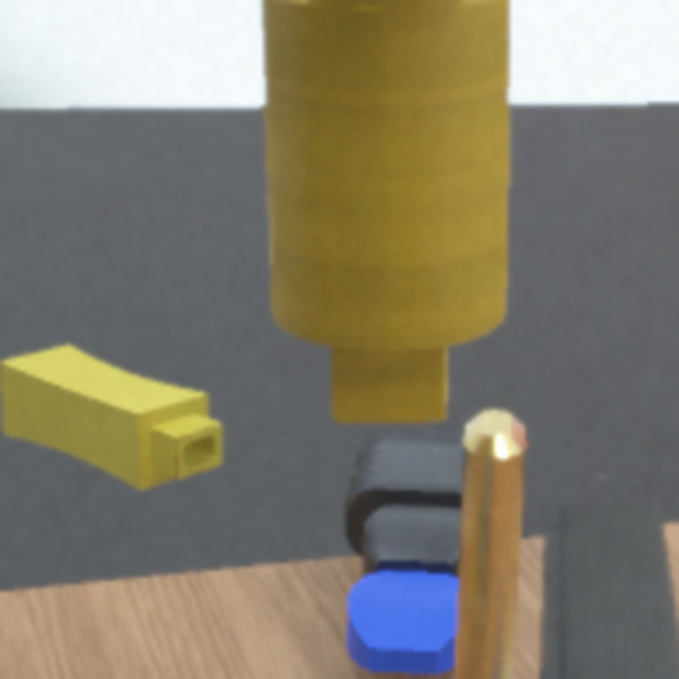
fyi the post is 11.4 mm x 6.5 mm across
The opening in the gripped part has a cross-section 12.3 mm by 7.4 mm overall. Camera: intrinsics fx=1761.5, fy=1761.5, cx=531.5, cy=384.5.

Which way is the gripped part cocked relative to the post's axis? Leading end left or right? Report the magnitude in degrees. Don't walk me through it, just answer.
2° right

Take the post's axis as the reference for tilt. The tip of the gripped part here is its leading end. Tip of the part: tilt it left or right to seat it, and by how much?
Left by 2°

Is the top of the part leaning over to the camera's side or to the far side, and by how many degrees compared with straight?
To the camera's side, 4 degrees.

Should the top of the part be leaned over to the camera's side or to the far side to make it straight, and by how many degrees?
To the far side, 4 degrees.

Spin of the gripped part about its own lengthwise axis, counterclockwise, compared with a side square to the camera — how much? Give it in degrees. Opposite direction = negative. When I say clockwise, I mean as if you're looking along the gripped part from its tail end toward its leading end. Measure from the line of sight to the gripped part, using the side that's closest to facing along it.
-1

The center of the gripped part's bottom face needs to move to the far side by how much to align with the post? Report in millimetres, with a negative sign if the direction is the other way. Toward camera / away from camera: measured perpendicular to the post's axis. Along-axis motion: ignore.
9.3
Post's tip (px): (495, 423)
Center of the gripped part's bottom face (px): (390, 391)
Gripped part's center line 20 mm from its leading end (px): (389, 195)
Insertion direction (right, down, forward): [-0.05, 0.95, 0.31]
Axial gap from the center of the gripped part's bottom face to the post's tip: 6.2 mm
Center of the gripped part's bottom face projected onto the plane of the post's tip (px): (389, 450)
